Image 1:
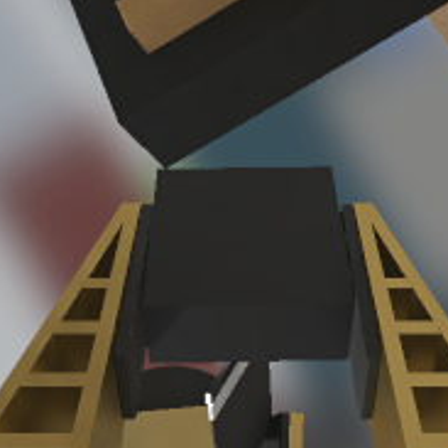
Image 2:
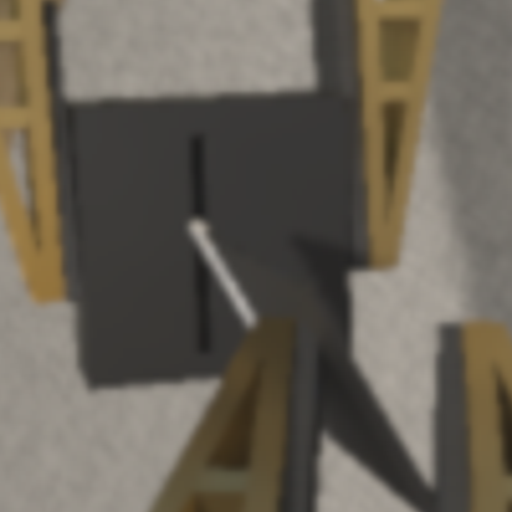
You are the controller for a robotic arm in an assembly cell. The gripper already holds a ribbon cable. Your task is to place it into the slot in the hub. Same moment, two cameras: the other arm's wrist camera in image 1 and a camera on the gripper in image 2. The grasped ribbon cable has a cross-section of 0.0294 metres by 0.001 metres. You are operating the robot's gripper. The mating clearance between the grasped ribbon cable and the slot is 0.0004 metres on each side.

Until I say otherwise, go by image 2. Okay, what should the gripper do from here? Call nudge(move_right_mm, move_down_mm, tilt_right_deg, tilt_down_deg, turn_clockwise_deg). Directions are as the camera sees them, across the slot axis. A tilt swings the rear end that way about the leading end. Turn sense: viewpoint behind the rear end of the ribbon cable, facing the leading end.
nudge(-0.6, -5.1, -3, 0, 28)
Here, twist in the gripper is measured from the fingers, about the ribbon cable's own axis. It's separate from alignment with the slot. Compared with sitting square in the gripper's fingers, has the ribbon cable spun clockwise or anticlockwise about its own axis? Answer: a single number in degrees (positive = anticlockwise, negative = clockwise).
31.2
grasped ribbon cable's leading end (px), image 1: [238, 346]
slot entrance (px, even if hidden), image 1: [235, 284]
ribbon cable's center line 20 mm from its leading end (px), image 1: [242, 396]
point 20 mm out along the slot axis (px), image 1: [236, 345]
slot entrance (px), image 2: [202, 246]
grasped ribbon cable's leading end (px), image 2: [246, 319]
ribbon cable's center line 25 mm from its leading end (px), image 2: [304, 361]
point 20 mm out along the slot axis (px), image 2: [230, 269]
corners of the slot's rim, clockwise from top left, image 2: [191, 137], [204, 136], [213, 352], [200, 353]
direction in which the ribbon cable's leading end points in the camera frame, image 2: [-0.32, -0.14, 0.94]
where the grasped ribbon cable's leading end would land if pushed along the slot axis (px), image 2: [207, 282]
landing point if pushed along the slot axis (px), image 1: [237, 266]
